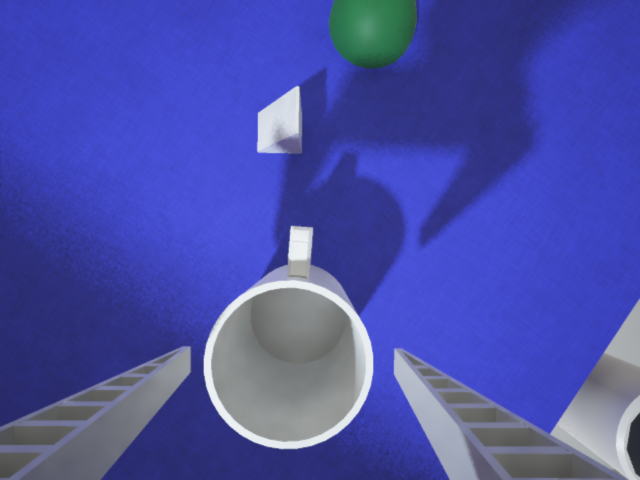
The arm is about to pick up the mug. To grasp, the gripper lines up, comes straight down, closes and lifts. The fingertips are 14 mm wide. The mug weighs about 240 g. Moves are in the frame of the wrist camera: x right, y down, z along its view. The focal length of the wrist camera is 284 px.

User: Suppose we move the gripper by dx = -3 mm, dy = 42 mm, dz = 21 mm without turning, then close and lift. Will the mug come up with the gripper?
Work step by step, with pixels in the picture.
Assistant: Open fingertips: (200, 416) and (379, 416)
Their height above the table: 65 mm
Way in: clear.
The fingers overlap it by 27 mm from their tips.
They meet a corner or a slope.
That's too steep for friction to hold.
Answer: No

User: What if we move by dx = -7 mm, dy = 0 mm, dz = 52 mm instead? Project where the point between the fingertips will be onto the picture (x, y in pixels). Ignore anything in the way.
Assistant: (289, 329)

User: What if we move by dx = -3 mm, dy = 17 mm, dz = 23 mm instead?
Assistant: (291, 372)
